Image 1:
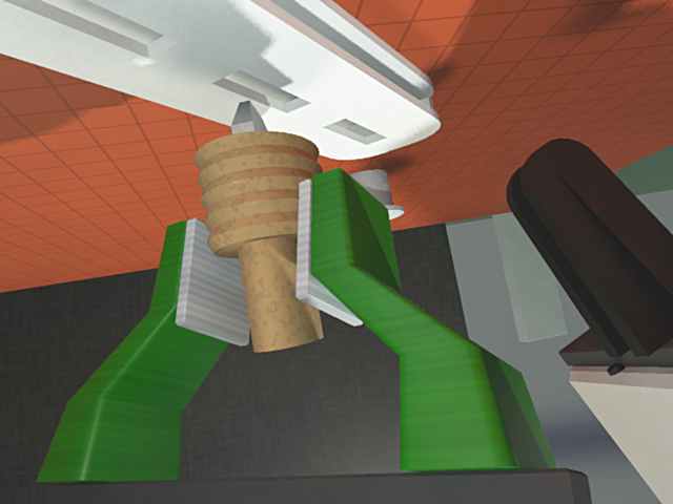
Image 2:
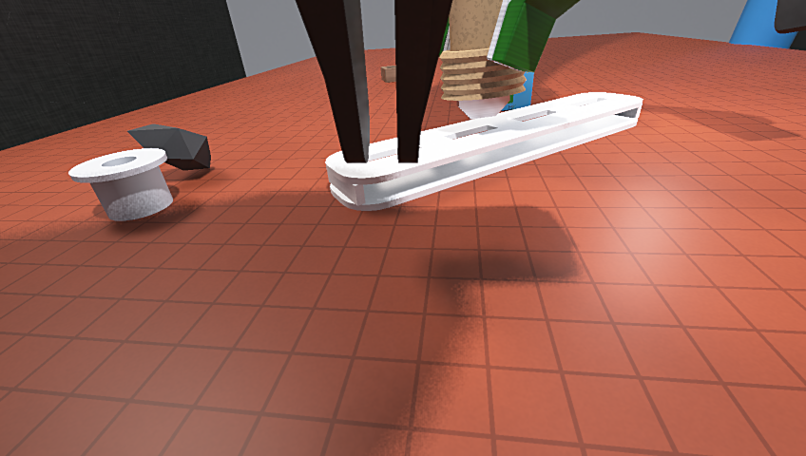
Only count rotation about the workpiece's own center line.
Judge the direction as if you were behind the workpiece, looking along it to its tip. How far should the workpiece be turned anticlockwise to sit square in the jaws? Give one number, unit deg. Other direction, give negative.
+25

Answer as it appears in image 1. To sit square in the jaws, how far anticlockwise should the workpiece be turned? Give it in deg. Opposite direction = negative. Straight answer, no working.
+25

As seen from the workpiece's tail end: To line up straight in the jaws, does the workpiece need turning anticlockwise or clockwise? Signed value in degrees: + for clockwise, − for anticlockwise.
-25
